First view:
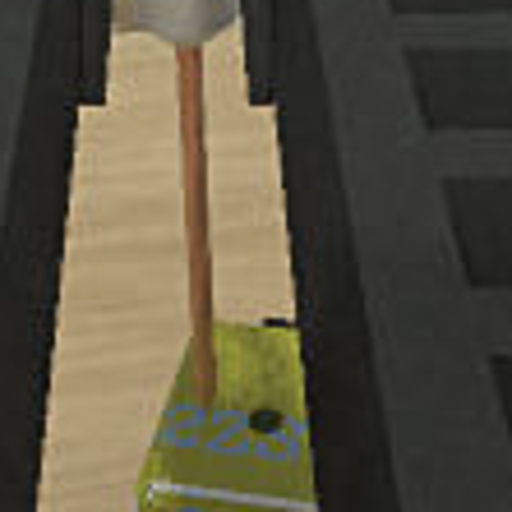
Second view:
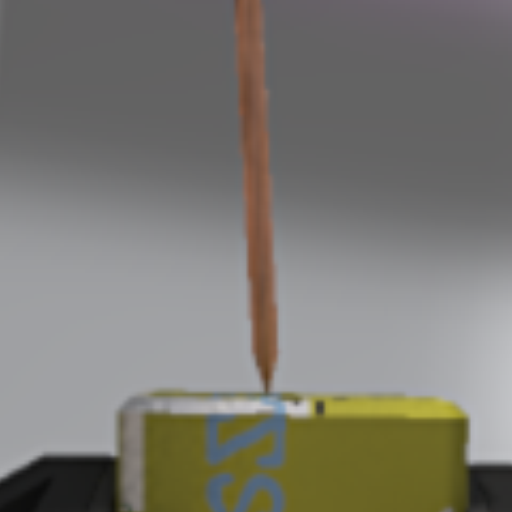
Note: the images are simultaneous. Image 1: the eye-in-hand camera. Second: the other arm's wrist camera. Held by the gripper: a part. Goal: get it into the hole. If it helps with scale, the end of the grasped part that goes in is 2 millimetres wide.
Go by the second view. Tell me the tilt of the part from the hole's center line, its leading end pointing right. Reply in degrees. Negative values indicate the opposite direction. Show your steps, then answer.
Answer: Leading end at [267, 392]
20 mm back along its center line: [253, 112]
If it were straight, that would be at [269, 111]
The difference has a component of 15.9 px left
At about 13.83 px/mm, that's 15.9 / 13.83 = 1.1 mm
Its back end leans asin(1.1 / 20) = 3° that way, so its leading end points right
=> +3
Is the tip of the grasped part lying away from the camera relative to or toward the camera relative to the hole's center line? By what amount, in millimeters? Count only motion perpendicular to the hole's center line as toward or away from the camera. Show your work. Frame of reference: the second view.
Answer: The second view: leading end at [267, 392], hole at [277, 396]
The first view: leading end at [206, 414], hole at [265, 418]
Let g be the gap along the axis, d the offset away from the second view's camera, and s the offset to the right in the second view
s ≈ -0.7 mm
In the second view it looks 0.3 mm out along the axis: 1.0 g + 0.03 d = 0.3
In the first view it looks -4.9 mm across the axis (right is positive): -0.98 d + 0.2 s = -4.9
Solving: g = 0.2 mm, d = 4.9 mm
=> away, 4.9 mm
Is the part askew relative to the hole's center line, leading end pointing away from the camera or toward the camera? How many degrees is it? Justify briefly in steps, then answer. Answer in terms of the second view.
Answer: Leading end at [267, 392]
20 mm back along its center line: [253, 112]
If it were straight, that would be at [269, 111]
The difference has a component of 0.6 px away from the camera
At about 1.99 px/mm, that's 0.6 / 1.99 = 0.3 mm
Its back end leans asin(0.3 / 20) = 1° that way, so its leading end points toward the camera
=> toward, 1°
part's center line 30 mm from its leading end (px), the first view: [192, 120]
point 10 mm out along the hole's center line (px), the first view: [265, 322]
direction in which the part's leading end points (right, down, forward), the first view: [0.02, 0.88, 0.47]
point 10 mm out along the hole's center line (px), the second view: [278, 253]
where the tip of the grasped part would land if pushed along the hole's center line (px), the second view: [267, 394]
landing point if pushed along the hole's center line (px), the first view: [206, 415]
